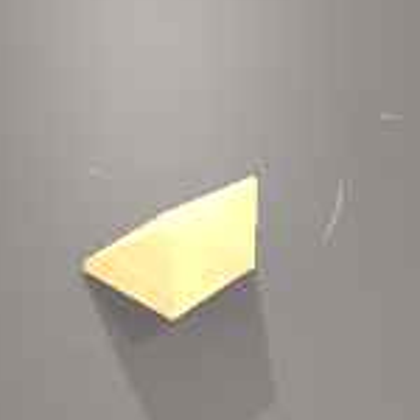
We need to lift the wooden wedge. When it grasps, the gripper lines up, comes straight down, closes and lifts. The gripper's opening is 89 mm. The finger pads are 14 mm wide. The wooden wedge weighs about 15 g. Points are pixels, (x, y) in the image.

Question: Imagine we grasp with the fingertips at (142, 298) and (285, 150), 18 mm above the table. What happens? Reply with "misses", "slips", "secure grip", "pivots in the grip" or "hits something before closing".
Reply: secure grip
